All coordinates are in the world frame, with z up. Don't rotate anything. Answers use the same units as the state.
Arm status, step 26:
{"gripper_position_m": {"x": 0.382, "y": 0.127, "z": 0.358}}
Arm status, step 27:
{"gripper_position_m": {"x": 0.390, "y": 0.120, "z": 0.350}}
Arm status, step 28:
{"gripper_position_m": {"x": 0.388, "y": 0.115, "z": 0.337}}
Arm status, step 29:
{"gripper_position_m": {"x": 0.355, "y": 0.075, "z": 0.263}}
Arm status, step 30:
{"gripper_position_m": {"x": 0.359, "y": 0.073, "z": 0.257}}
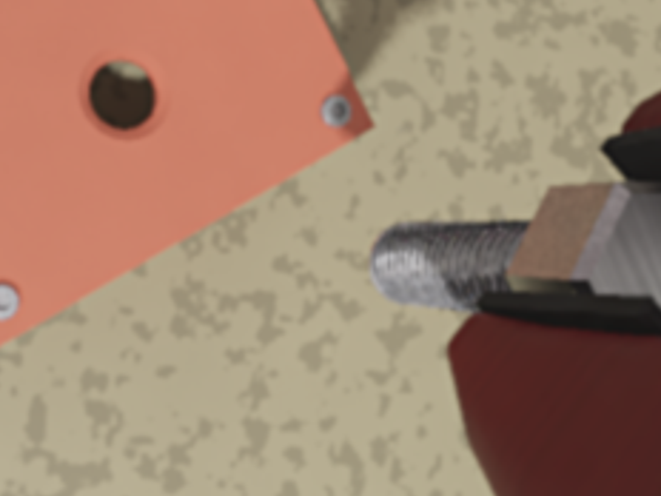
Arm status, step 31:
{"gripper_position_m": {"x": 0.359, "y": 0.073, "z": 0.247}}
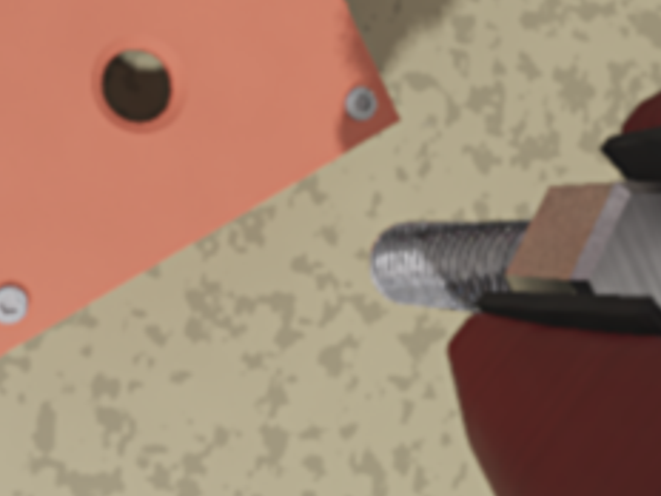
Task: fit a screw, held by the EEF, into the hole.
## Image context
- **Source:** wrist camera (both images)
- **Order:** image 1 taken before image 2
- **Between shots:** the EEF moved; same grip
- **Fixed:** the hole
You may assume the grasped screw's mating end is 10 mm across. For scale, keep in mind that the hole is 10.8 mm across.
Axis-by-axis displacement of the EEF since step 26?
{"x": -0.023, "y": -0.054, "z": -0.111}
